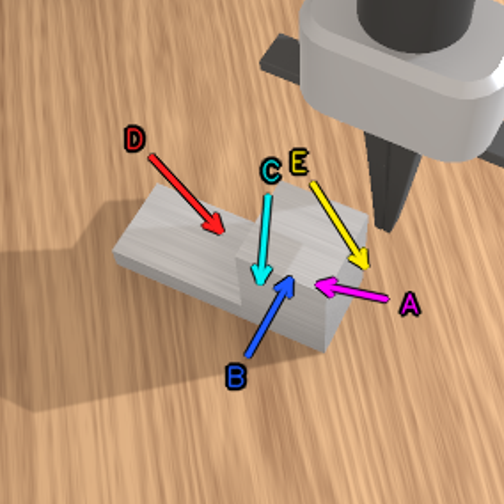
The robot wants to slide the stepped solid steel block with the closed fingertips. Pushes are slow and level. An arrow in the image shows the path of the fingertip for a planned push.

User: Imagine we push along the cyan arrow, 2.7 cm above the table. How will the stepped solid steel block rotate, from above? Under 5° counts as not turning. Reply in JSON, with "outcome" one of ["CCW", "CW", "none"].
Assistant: {"outcome": "none"}
